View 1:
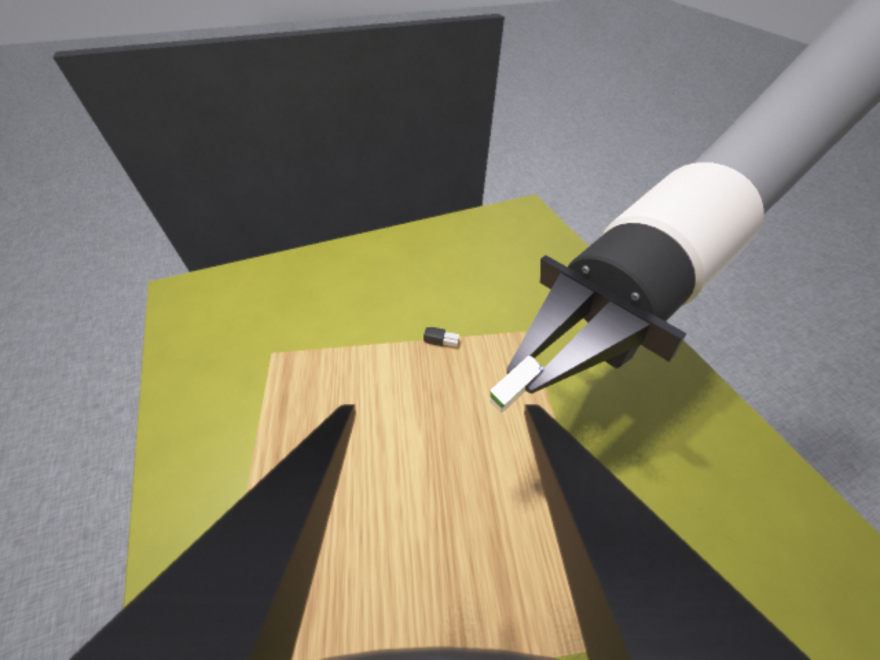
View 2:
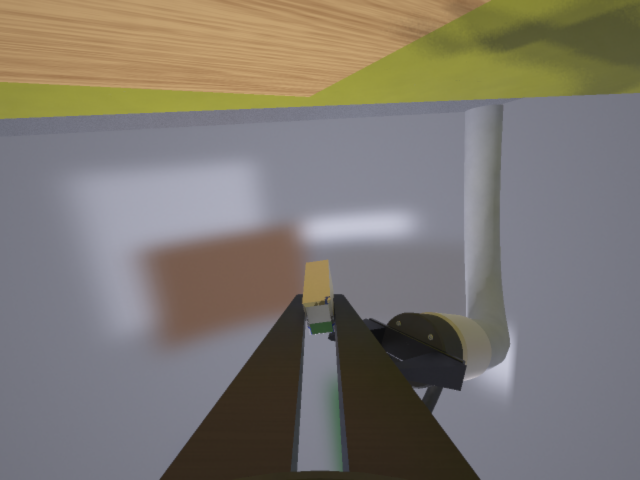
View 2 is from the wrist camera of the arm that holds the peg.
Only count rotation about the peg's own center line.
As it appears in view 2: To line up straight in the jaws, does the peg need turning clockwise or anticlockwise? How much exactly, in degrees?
Clockwise, 10°
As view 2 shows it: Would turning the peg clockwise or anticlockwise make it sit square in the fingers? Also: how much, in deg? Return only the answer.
Clockwise, 10°
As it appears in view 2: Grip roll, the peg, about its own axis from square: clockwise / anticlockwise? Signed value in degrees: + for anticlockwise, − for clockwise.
+10
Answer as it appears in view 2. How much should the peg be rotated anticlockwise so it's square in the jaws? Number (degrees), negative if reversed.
-10
